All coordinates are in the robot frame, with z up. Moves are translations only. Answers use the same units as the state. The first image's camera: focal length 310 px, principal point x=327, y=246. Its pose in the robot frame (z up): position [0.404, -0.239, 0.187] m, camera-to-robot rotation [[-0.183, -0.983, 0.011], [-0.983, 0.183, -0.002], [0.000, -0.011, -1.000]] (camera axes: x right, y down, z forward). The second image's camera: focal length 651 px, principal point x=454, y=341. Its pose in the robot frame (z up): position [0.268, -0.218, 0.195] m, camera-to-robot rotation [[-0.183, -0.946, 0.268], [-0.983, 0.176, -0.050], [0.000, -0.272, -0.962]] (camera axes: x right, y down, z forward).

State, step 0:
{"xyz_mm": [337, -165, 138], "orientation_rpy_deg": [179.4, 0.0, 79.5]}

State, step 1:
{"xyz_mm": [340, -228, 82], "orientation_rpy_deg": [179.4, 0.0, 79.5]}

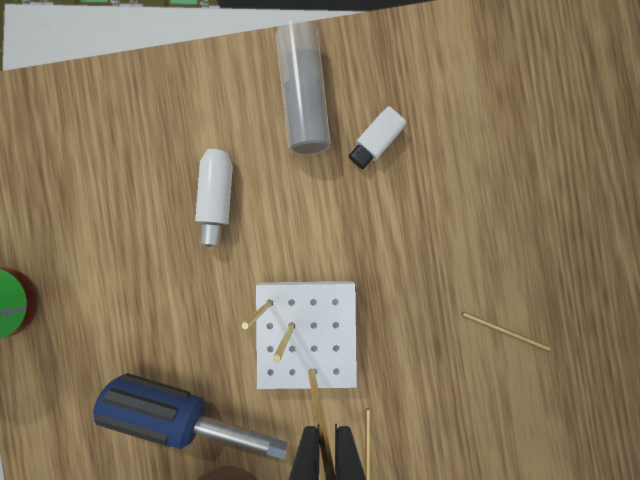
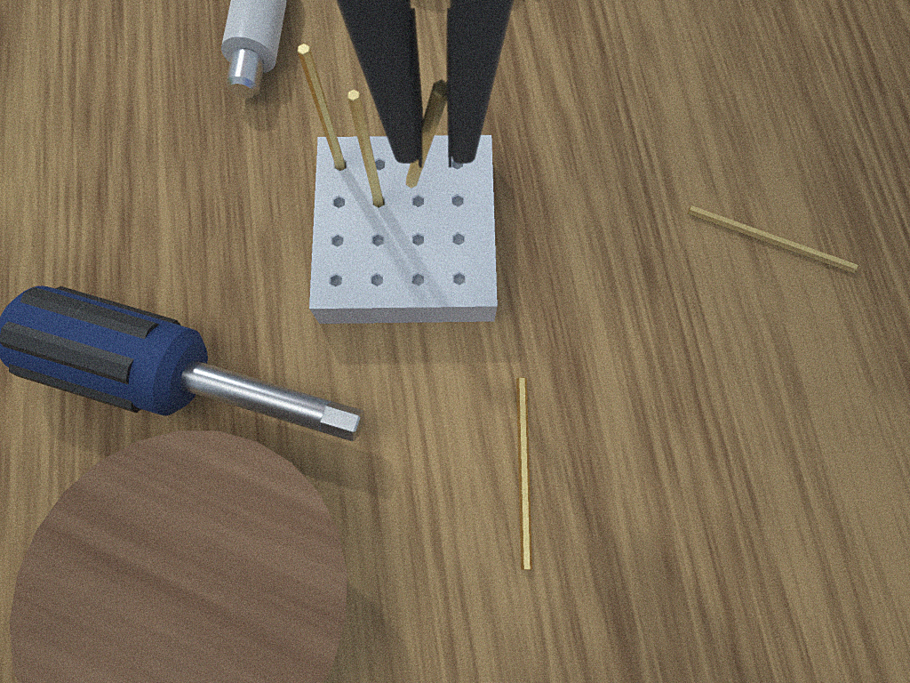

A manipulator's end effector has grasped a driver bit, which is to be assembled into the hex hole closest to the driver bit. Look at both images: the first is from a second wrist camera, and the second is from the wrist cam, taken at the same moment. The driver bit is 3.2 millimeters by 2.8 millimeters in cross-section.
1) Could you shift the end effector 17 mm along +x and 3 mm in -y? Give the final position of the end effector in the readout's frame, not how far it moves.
[357, -231, 82]
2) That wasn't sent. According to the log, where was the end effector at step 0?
[337, -165, 138]
